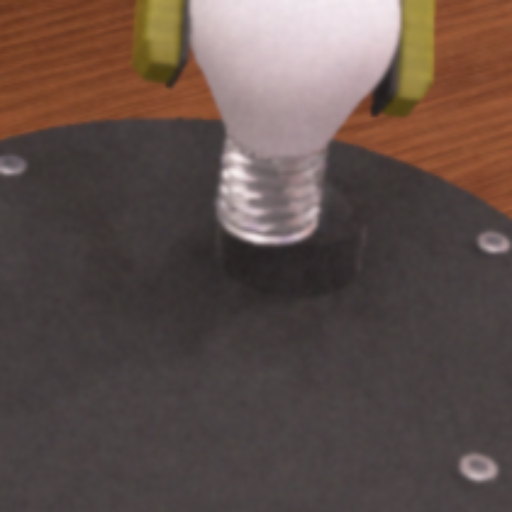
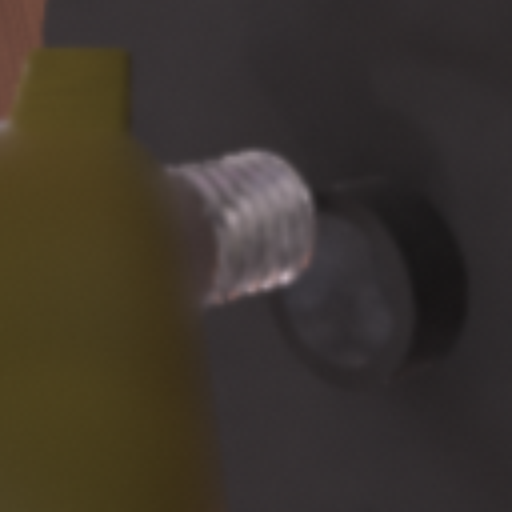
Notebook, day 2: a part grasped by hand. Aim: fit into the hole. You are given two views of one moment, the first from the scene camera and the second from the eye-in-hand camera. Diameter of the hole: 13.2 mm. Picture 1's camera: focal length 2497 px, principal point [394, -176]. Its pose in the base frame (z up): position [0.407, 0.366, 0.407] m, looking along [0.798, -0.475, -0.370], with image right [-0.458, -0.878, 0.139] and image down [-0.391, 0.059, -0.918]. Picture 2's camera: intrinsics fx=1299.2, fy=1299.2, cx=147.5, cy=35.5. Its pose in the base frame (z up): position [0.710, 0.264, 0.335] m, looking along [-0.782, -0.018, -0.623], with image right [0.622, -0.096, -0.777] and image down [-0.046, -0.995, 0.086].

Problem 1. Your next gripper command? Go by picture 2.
Move the part 8 mm down in the image and 3 mm toward the camera. Then slide it straight in.
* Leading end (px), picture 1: [265, 219]
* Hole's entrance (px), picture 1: [295, 204]
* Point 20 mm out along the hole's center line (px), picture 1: [317, 55]
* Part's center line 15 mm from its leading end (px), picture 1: [281, 105]
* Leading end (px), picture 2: [271, 216]
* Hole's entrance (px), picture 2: [334, 290]
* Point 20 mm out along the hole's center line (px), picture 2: [155, 344]
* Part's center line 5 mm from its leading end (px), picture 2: [229, 226]
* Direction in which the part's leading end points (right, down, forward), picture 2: [0.78, -0.09, 0.62]
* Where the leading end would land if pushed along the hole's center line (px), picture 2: [286, 212]
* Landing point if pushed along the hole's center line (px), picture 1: [263, 233]
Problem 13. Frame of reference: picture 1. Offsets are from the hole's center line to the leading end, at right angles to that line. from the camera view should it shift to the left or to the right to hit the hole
to the right
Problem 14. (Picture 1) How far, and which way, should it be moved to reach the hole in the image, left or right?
3 mm right
